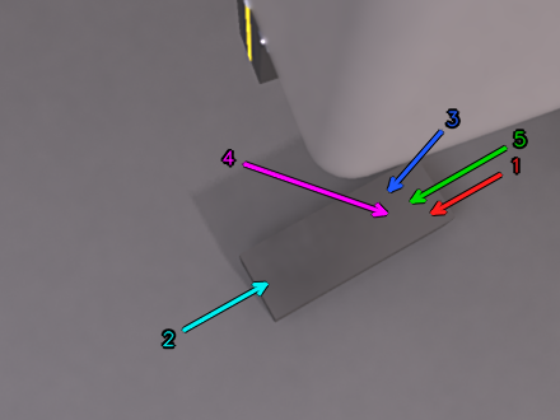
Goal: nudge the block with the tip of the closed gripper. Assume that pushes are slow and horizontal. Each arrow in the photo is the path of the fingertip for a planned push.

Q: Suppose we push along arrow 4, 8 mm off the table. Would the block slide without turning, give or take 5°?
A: No

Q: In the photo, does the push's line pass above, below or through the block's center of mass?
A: Above it

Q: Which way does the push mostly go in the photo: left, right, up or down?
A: right
